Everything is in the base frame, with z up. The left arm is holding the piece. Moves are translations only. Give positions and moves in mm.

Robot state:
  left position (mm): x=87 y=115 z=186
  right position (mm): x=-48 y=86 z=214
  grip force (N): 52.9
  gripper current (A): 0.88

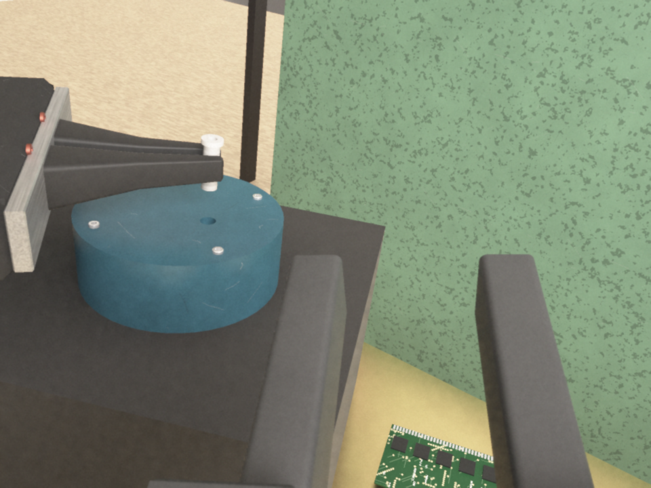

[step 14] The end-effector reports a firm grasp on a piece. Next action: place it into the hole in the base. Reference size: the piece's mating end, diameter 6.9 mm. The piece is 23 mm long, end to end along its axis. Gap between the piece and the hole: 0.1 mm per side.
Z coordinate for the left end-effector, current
186 mm
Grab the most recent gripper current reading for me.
0.88 A
